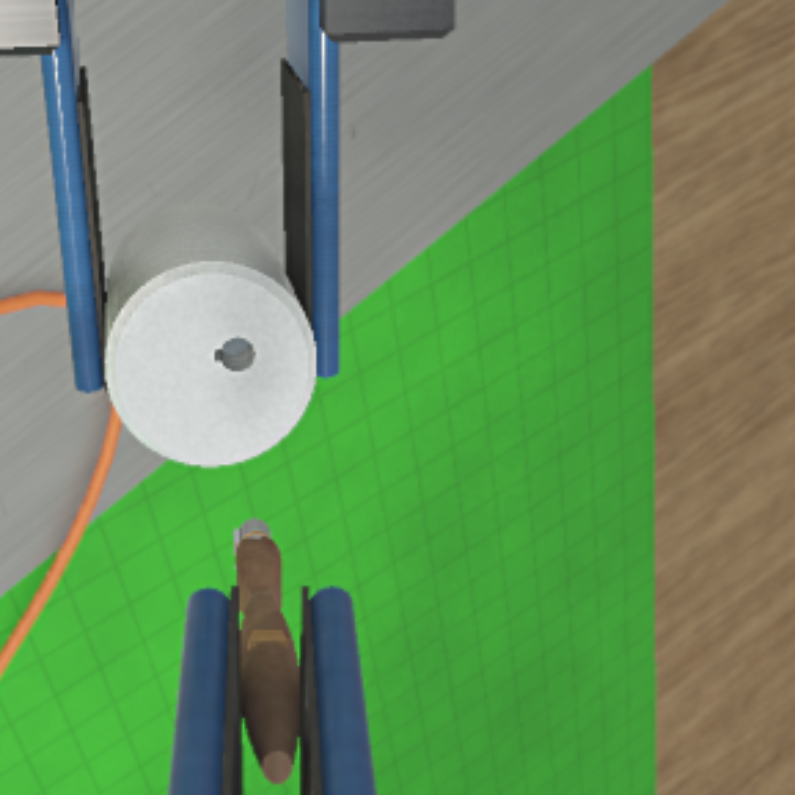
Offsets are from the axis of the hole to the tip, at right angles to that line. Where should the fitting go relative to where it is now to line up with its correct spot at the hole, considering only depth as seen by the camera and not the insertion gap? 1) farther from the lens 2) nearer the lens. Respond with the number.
2
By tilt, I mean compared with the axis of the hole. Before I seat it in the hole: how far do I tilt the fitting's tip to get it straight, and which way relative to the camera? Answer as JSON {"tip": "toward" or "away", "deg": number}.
{"tip": "toward", "deg": 6}
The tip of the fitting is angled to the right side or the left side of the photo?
It is angled to the right side.
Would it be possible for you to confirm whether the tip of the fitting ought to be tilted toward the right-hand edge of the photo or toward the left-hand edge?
It ought to be tilted toward the left-hand edge.
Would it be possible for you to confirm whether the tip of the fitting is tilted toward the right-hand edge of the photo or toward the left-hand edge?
It is tilted toward the right-hand edge.
